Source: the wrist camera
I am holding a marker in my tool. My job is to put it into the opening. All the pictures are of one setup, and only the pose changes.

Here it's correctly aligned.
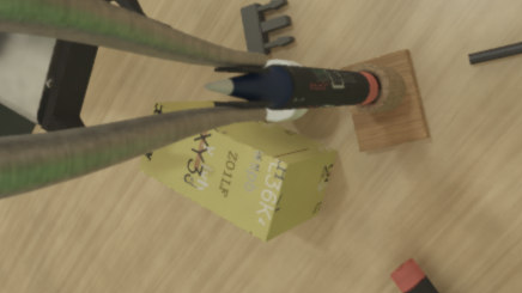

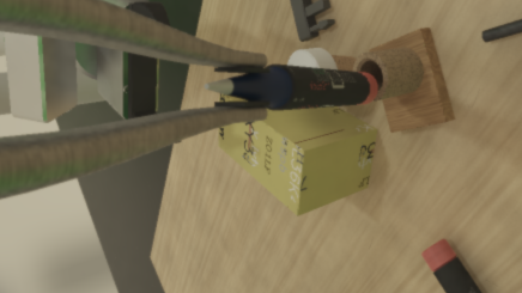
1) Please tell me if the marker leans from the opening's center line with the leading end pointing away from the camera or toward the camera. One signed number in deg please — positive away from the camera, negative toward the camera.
24.8
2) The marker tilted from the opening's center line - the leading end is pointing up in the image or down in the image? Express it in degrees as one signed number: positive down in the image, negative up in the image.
5.1
